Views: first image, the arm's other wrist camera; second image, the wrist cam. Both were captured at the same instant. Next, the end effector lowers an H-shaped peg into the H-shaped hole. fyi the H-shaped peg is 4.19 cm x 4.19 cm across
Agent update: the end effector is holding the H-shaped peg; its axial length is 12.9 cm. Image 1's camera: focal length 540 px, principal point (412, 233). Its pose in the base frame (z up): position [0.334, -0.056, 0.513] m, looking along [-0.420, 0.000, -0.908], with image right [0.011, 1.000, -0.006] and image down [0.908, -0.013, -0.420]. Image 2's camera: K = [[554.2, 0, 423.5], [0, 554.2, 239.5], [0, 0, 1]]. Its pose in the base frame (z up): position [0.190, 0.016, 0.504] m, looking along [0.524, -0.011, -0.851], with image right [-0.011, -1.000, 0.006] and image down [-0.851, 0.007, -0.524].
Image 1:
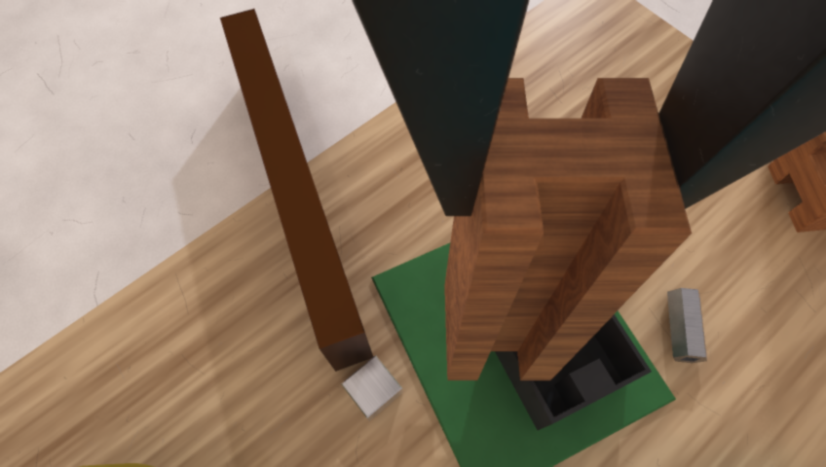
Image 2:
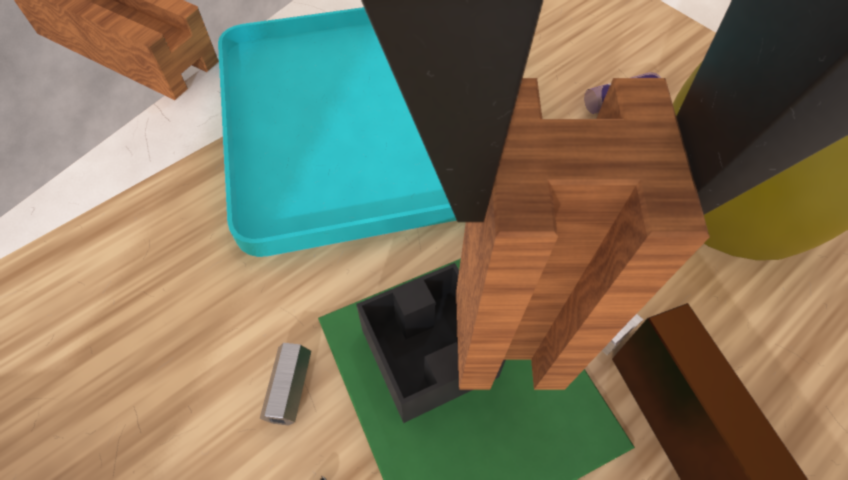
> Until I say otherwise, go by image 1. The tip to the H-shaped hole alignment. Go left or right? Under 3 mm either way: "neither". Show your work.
Tip at (494, 331), H-shaped hole at (571, 344)
Gap along the axis ≈ 1.4 mm
Pushed straight in, it lands at (494, 332)
Its miss has a component of 75.8 px left
Scale that way ≈ 2.34 px/mm
Offset = 75.8 / 2.34 = 32.4 mm
Answer: Right
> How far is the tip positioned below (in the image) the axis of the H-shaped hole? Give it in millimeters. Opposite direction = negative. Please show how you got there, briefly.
Tip at (494, 331), H-shaped hole at (571, 344)
Gap along the axis ≈ 1.4 mm
Pushed straight in, it lands at (494, 332)
Its miss has a component of 12.3 px up in the image
Scale that way ≈ 2.32 px/mm
Offset = 12.3 / 2.32 = 5.3 mm
Answer: -5.3
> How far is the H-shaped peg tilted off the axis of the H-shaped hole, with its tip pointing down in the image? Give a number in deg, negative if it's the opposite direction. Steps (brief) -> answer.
Tip at (494, 331)
50 mm back along its center line: (514, 286)
If it were straight, that would be at (514, 294)
The difference has a component of 8.2 px up in the image
At about 2.77 px/mm, that's 8.2 / 2.77 = 3.0 mm
Its tail end leans asin(3.0 / 50) = 3° that way, so its tip points down in the image
Answer: +3
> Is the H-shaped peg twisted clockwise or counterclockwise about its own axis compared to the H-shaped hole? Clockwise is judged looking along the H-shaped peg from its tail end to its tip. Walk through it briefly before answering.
Across its tip, its midline runs from (447, 331) to (541, 331)
Matched to the H-shaped hole, that would run from (453, 351) to (535, 312)
So it's rolled about 25° clockwise
Answer: Clockwise
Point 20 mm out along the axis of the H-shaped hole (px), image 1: (584, 332)
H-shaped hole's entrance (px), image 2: (430, 328)
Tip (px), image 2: (507, 339)
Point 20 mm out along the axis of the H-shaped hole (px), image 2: (430, 308)
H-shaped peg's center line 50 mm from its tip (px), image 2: (527, 292)
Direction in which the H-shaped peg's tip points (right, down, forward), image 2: [0.00, 0.47, 0.88]
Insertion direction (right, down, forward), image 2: [-0.01, 0.52, 0.85]
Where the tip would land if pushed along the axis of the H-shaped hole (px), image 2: (507, 340)
